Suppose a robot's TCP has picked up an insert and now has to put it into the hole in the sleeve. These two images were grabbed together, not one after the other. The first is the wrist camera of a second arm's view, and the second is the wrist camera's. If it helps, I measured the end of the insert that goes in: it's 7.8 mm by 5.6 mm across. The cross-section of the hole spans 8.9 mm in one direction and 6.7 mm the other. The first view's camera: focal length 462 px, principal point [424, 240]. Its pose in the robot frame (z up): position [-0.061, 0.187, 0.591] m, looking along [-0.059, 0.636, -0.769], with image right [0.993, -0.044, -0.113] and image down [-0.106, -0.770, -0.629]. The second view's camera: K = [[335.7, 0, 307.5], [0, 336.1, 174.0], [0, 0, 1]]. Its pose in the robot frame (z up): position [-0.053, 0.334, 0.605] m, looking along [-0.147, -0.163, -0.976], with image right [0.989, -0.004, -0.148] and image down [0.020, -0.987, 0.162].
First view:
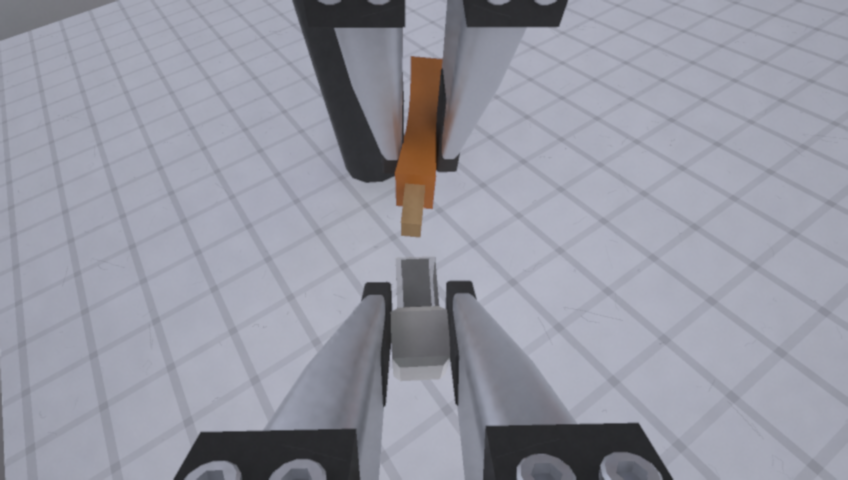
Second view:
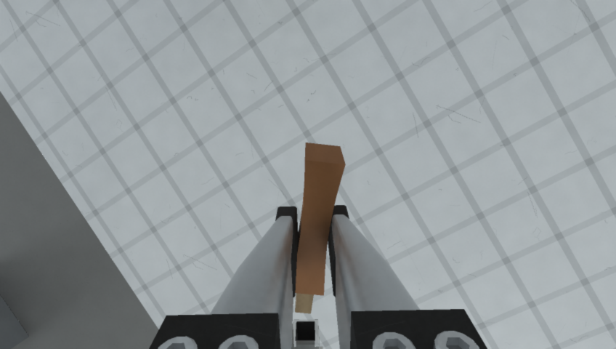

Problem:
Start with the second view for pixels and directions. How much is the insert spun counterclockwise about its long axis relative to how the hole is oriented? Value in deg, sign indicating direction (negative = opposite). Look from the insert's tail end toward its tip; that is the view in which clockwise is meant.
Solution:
0.3
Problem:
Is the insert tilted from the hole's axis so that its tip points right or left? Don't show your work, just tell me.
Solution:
Left
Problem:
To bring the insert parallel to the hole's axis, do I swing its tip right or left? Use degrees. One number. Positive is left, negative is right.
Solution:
-7.9
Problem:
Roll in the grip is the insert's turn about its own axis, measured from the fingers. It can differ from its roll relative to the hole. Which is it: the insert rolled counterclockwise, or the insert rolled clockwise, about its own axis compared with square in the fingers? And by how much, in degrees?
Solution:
0.2° clockwise
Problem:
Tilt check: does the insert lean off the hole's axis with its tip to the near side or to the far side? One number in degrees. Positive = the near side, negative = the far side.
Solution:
-3.8
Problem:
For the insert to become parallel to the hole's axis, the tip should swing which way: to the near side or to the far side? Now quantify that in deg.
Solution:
3.8° to the near side
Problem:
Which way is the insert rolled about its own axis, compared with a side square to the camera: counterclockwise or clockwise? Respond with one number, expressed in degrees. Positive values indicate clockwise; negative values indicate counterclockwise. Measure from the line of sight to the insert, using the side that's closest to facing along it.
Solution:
-4.7
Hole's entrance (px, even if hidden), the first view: [414, 267]
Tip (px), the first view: [410, 230]
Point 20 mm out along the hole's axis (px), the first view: [411, 204]
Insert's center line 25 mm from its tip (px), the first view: [418, 156]
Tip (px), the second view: [303, 305]
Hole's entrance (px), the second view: [305, 330]
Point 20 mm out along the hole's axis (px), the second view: [303, 284]
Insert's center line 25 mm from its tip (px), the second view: [311, 245]
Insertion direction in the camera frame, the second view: [0.03, 0.95, 0.31]
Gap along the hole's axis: 11.3 mm
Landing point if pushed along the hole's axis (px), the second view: [303, 330]
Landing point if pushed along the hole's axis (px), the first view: [412, 267]
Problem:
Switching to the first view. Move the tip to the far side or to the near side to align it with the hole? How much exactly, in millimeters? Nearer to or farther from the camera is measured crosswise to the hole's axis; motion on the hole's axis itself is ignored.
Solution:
0.1 mm to the far side
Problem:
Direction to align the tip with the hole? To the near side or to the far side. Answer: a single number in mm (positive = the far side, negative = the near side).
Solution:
0.1
